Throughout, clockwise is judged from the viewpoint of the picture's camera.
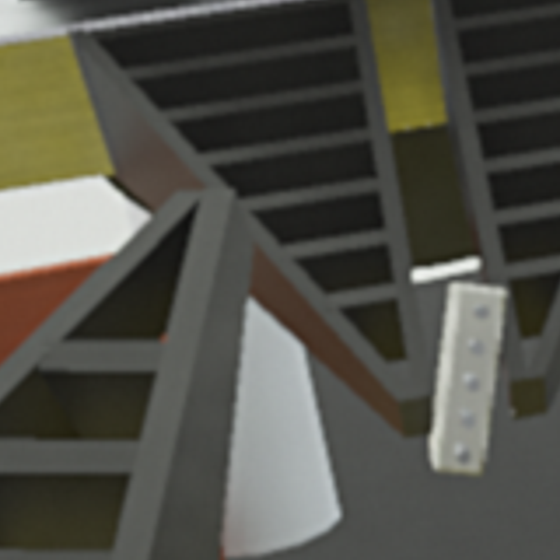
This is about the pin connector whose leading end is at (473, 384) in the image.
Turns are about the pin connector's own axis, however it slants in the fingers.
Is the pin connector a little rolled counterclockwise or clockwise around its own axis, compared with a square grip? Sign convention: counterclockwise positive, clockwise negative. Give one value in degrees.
-16.8
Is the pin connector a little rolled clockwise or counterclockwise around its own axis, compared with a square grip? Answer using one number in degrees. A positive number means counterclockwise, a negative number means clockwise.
-16.8
